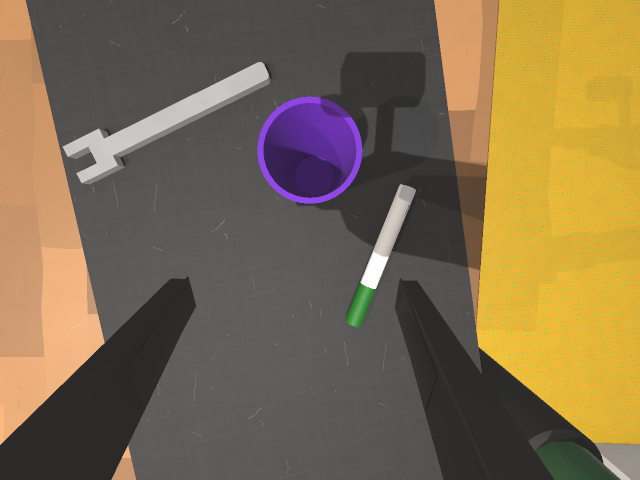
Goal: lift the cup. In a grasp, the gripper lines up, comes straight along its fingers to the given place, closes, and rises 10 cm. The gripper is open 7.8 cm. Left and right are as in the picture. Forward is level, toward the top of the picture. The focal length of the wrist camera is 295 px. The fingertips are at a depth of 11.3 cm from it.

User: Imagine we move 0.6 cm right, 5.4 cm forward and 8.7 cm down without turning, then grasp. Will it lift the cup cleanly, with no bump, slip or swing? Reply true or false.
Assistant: true
